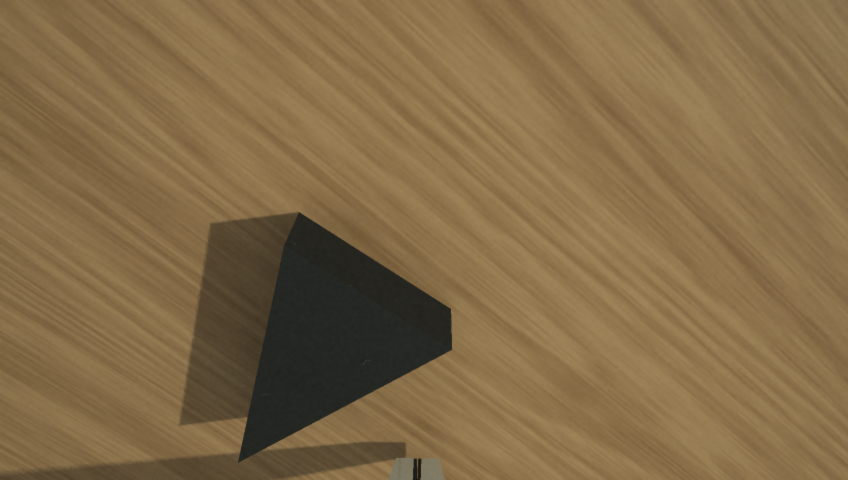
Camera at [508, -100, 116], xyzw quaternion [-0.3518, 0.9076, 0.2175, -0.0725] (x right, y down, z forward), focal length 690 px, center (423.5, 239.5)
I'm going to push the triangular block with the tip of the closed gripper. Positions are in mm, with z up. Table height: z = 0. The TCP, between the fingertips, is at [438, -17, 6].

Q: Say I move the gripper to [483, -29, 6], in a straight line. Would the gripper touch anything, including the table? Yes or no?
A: Yes
